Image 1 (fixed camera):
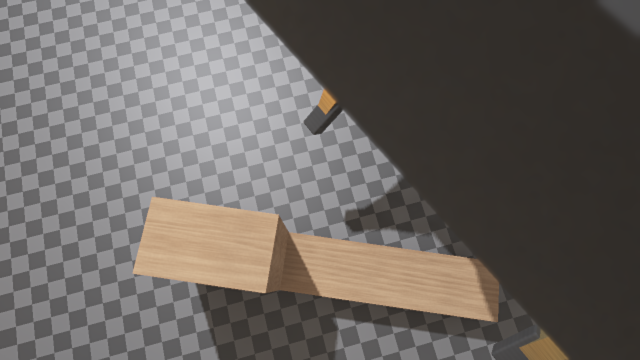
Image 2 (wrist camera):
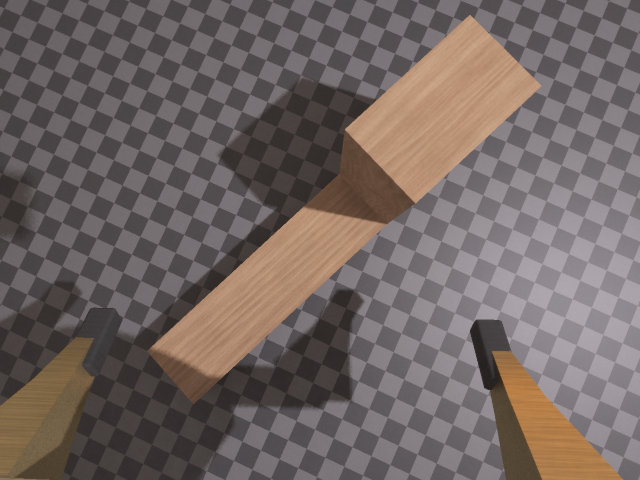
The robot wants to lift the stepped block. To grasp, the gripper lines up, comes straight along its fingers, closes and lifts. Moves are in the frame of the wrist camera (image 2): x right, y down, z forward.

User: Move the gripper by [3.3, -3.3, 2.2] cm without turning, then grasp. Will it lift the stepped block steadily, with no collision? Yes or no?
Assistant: No
